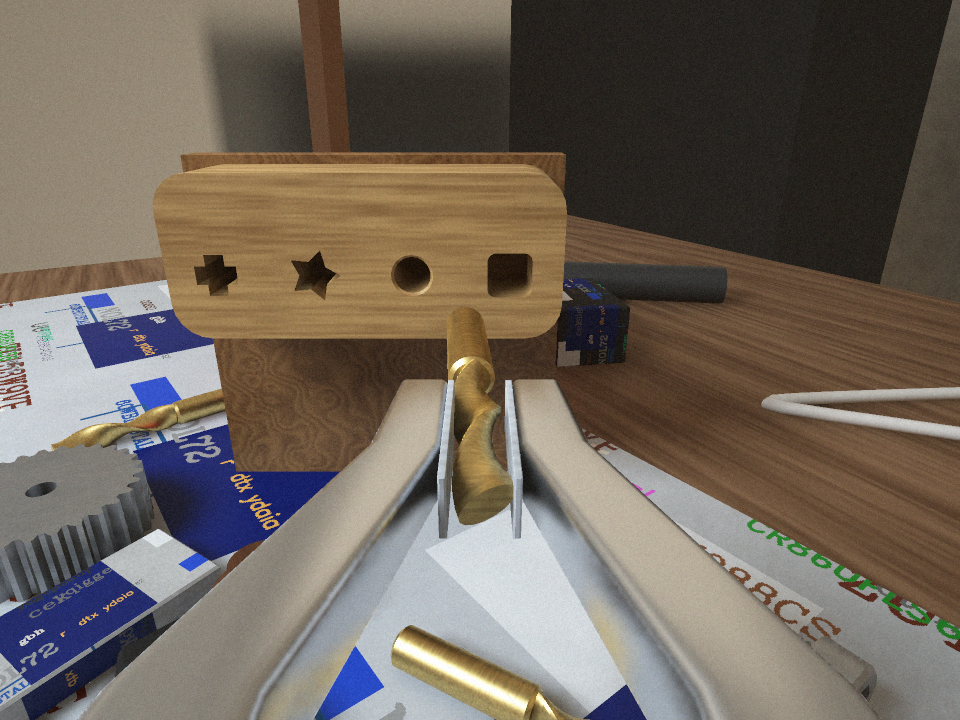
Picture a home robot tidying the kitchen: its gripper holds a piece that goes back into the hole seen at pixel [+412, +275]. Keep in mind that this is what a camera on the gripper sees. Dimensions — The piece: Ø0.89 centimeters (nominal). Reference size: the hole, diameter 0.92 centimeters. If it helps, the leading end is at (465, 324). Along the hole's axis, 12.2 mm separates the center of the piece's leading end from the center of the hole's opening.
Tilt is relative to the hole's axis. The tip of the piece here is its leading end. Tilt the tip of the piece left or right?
Right

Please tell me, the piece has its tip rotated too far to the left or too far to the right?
Too far to the left.

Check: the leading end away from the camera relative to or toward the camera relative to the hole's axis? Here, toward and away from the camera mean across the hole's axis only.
Away

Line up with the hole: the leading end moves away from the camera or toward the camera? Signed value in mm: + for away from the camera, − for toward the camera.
-5.2

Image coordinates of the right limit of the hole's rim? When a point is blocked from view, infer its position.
(430, 279)

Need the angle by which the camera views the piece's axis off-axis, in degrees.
19°

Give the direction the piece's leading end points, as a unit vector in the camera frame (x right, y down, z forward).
[-0.06, -0.38, 0.92]

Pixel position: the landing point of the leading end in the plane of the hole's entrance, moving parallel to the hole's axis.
(466, 308)

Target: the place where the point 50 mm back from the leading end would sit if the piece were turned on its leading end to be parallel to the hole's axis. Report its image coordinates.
(458, 425)

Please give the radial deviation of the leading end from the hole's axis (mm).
15.9 mm
